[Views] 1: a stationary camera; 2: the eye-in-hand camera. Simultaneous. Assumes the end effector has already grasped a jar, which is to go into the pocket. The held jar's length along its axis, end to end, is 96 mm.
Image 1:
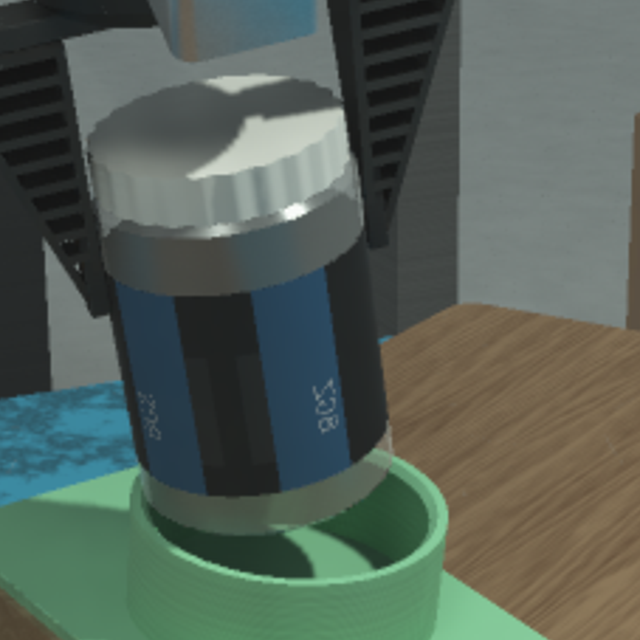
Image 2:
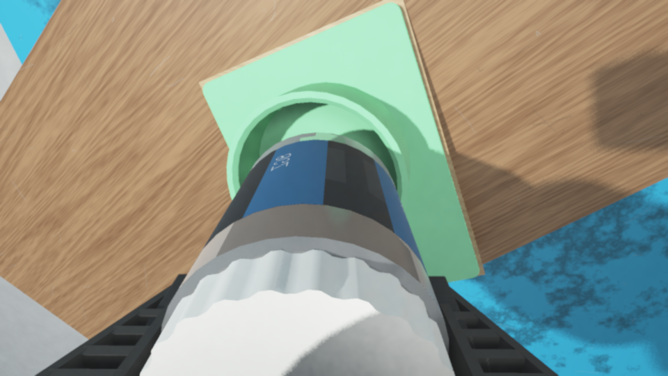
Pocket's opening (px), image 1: (288, 502)
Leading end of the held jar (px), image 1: (267, 471)
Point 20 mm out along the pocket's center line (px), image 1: (294, 432)
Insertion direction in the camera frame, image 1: [-0.04, 0.89, 0.46]
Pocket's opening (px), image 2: (313, 186)
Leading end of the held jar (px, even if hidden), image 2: (320, 205)
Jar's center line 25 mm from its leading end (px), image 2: (317, 235)
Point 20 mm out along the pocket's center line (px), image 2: (300, 205)
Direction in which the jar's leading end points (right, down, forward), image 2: [0.01, -0.39, 0.92]
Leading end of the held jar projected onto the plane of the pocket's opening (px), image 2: (323, 199)
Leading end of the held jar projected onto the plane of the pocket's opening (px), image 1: (266, 492)
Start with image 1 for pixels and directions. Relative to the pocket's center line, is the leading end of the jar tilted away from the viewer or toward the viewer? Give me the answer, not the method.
Away
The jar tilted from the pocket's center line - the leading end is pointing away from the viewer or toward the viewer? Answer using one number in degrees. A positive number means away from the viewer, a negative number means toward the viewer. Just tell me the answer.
3
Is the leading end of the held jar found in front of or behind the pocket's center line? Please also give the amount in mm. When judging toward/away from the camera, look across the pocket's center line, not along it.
4.2 mm behind
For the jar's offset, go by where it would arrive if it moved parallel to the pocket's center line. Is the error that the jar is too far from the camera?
Yes
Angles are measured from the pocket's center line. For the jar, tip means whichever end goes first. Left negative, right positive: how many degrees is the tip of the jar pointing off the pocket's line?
11°
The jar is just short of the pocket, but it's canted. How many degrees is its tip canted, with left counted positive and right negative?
-11°
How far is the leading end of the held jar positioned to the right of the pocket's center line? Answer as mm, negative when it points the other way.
-6.0
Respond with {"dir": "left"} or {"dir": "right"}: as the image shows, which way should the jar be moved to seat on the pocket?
{"dir": "right"}
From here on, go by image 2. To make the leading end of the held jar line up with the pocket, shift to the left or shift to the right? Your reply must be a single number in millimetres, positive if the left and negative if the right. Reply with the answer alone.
4.4
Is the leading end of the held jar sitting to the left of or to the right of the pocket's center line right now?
Right
